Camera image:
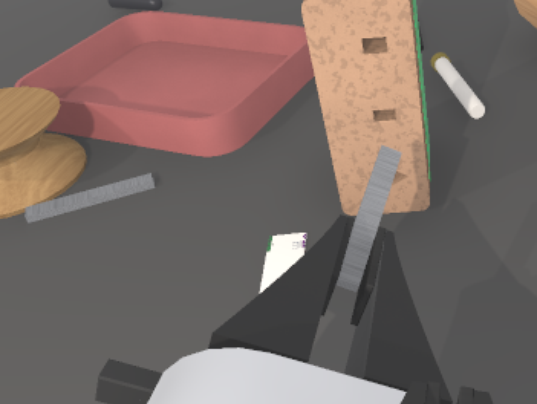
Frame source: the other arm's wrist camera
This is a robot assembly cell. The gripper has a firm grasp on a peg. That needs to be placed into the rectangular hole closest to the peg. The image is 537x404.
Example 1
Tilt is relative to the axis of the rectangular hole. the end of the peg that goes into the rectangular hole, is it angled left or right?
right
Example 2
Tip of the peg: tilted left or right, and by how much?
Right by 12°
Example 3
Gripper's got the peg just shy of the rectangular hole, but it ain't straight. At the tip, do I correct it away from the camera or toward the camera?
Away
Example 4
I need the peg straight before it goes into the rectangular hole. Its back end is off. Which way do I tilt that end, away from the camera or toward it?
Toward the camera.
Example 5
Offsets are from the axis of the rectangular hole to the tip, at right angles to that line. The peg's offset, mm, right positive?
3.1 mm
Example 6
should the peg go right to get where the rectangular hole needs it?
no
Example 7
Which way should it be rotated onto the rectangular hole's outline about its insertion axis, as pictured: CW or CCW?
CCW
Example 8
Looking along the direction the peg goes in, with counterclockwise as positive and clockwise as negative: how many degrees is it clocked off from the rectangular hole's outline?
-25°
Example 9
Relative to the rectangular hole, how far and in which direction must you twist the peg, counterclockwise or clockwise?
Twist it 25° counterclockwise.
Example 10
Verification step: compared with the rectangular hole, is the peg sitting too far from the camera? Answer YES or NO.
NO
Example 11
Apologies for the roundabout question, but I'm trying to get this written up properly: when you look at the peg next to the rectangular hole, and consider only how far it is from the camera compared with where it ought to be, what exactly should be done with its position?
Move it farther from the camera
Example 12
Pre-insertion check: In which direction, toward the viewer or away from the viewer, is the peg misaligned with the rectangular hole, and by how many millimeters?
Toward the viewer, 6.4 mm
